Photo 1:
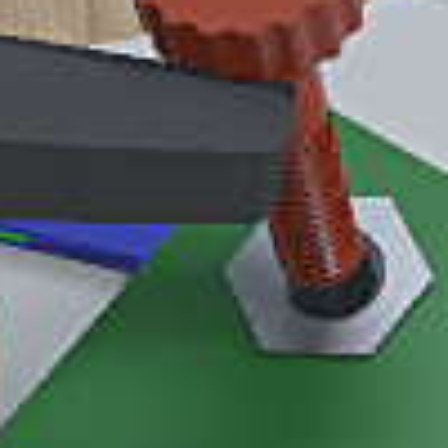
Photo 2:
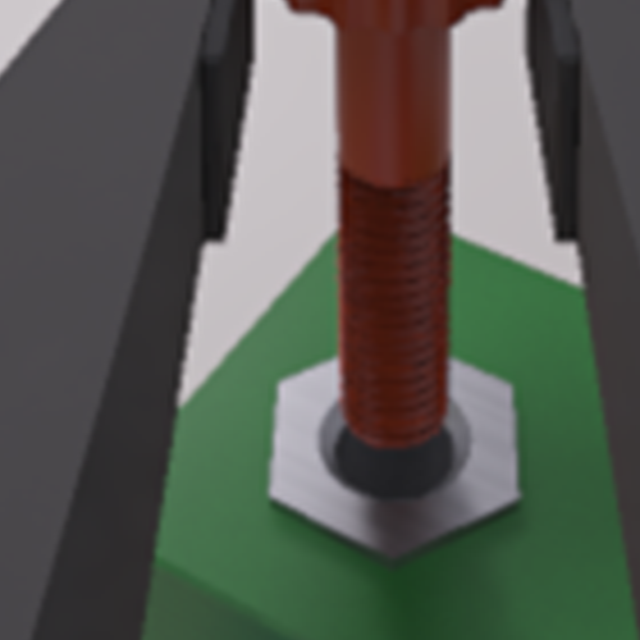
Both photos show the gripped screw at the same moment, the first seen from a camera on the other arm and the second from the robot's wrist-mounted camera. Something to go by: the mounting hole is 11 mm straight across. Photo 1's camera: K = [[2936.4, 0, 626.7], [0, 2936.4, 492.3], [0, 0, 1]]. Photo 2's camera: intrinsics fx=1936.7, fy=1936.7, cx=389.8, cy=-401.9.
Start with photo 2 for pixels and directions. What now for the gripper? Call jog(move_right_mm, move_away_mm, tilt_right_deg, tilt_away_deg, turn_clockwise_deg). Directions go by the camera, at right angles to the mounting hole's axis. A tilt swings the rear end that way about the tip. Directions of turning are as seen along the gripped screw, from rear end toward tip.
jog(0.0, 0.4, 0, 0, 0)
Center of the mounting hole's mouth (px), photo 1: (327, 273)
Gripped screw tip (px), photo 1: (319, 253)
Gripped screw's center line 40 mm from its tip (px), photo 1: (268, 49)
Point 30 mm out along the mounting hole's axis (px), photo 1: (291, 128)
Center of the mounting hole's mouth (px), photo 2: (394, 438)
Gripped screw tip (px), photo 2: (394, 407)
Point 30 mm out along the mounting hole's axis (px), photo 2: (395, 176)
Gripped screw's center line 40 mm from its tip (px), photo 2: (393, 40)
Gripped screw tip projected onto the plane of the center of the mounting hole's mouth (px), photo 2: (394, 441)
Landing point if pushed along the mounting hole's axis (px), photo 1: (324, 272)
